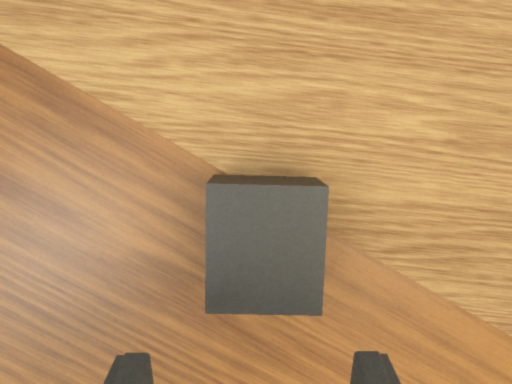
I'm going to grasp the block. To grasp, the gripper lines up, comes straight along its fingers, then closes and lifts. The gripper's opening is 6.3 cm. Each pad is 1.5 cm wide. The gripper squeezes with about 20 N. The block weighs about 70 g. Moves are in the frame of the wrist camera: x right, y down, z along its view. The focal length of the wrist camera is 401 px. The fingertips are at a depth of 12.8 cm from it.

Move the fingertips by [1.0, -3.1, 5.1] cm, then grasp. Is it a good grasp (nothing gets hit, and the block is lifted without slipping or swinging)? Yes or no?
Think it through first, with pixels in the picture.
Open fingertips: [204, 250] and [345, 249]
Their height above the table: 1.0 cm
Way in: clear.
The fingers overlap it by 2.5 cm from their tips.
Width at the pads: 4.7 cm
Once gripped, the pads press on it head-on.
Weight: about 70 g
Center of mass: [264, 240]
The pads can hold that.
Answer: Yes
